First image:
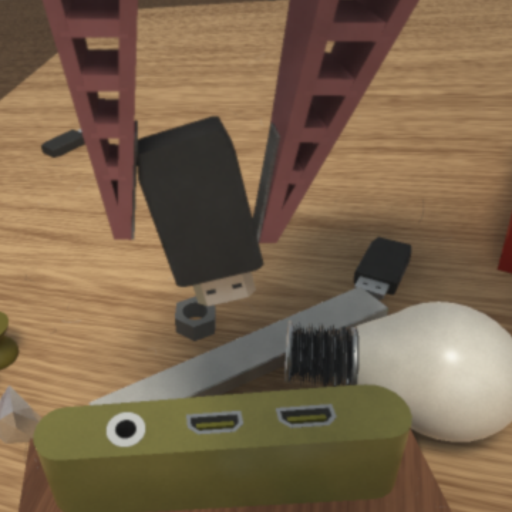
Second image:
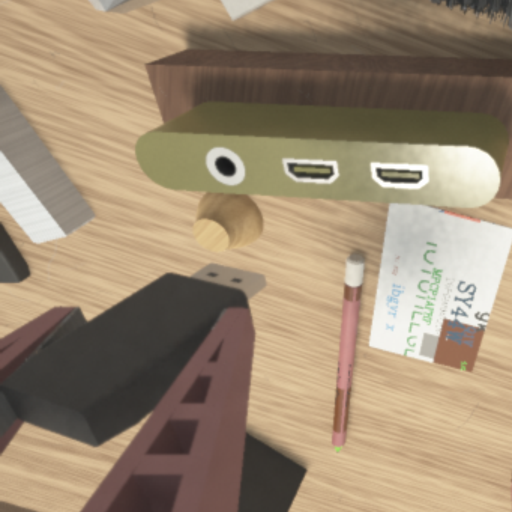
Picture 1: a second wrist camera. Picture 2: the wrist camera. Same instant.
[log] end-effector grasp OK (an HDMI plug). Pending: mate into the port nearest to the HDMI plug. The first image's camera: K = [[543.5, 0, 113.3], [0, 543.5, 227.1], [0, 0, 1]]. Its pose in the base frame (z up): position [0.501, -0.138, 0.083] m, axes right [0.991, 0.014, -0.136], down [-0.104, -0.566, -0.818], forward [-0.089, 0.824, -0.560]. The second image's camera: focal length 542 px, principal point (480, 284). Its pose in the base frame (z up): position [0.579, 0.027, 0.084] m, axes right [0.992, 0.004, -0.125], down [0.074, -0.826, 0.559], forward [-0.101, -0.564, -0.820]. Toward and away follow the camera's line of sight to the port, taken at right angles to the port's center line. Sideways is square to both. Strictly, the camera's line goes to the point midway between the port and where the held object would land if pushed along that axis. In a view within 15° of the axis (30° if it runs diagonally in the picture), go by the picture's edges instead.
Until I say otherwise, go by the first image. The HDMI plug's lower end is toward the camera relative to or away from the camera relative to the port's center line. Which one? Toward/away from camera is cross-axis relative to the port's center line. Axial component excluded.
toward
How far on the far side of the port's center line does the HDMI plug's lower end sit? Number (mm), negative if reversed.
-2.1
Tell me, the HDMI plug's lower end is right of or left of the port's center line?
right
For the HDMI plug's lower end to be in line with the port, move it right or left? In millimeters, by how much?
left, 4.4 mm
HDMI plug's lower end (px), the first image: (226, 296)
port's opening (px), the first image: (214, 422)
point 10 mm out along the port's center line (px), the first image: (213, 401)
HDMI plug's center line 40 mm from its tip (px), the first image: (182, 151)
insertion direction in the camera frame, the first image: [0.14, 0.82, 0.56]
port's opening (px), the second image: (311, 171)
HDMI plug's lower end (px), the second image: (240, 276)
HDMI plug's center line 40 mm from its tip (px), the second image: (72, 398)
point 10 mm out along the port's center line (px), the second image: (297, 185)
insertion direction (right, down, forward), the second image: [0.12, -0.56, 0.82]
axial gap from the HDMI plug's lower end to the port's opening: 52.7 mm
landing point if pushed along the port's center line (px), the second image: (326, 180)
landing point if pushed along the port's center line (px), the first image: (230, 429)
